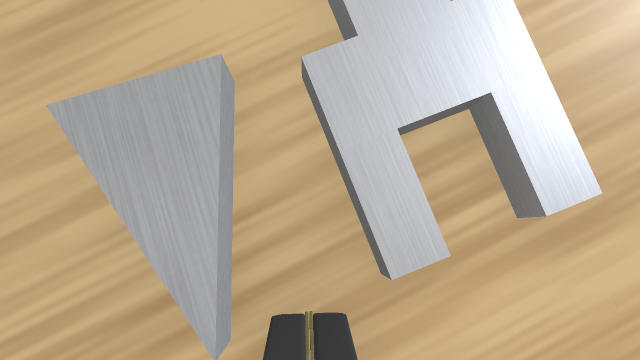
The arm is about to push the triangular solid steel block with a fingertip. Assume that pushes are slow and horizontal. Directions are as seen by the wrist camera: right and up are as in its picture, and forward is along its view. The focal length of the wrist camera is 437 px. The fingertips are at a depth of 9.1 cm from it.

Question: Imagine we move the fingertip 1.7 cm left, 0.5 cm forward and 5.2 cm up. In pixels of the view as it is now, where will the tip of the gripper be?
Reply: (233, 79)

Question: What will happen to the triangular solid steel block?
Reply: It slides, and turns counterclockwise by about 10° (seen from above).
